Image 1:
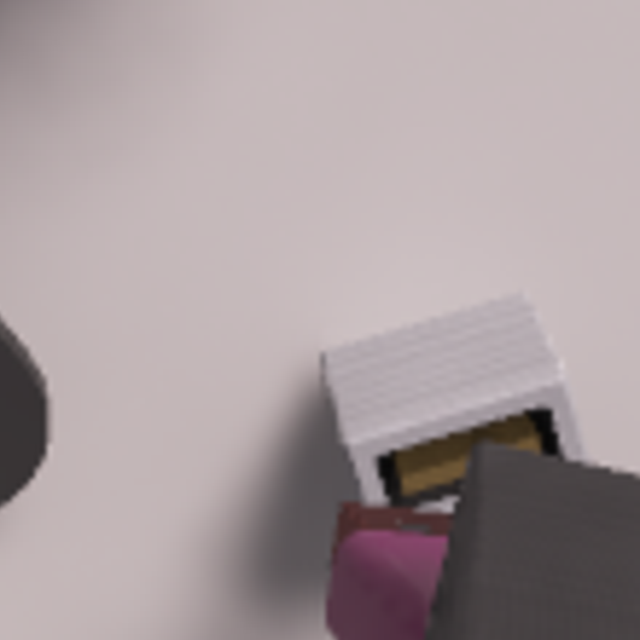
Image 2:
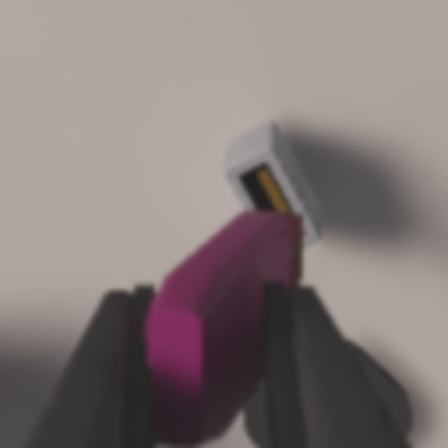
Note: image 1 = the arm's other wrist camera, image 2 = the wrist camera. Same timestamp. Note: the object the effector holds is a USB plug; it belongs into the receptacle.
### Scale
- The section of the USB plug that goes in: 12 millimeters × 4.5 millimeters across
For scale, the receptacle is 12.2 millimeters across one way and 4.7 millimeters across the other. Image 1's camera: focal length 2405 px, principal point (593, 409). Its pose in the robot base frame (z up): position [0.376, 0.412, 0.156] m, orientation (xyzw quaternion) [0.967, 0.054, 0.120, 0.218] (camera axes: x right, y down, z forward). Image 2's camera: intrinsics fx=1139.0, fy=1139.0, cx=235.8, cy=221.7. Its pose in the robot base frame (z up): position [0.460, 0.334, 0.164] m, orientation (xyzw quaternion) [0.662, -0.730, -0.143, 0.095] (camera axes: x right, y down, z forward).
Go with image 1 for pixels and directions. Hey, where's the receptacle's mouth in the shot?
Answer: (470, 459)

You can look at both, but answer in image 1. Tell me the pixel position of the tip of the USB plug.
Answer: (425, 543)

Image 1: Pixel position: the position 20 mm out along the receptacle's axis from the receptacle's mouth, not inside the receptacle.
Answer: (524, 610)

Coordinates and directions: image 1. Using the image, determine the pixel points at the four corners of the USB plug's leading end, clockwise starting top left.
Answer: (339, 499), (520, 519), (507, 585), (327, 568)

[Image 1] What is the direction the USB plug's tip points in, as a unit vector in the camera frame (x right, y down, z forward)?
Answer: [-0.33, -0.21, 0.92]

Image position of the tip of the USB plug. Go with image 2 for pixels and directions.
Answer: (286, 255)

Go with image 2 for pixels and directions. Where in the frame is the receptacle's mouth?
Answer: (272, 205)

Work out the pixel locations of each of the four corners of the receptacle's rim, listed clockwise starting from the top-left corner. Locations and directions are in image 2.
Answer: (236, 175), (266, 160), (307, 235), (277, 249)

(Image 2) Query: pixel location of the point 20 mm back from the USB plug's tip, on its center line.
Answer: (243, 303)

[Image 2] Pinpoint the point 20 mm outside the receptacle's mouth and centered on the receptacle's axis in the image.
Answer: (268, 258)

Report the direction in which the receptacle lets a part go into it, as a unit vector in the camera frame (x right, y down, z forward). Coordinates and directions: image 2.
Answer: [0.05, -0.33, 0.94]

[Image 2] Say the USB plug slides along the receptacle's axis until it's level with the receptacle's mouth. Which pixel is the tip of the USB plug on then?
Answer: (287, 232)

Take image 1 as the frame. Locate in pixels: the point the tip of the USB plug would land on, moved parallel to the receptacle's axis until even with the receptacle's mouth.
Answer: (405, 480)

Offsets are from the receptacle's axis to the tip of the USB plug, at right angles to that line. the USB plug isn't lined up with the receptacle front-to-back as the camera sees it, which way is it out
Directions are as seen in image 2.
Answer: back, away from the camera

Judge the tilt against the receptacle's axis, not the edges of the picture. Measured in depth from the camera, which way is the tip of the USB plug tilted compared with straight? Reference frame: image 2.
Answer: Away from the camera

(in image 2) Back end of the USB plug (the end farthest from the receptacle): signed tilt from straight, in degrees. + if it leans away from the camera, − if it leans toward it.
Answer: -4°

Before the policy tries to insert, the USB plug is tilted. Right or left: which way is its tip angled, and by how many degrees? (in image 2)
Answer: Right, 14 degrees

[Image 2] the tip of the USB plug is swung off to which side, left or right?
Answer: right

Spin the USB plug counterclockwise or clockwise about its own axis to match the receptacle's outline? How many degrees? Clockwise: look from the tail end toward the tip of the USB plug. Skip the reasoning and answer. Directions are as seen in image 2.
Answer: 28 degrees counterclockwise

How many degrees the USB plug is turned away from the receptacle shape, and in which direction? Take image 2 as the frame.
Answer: 28° clockwise
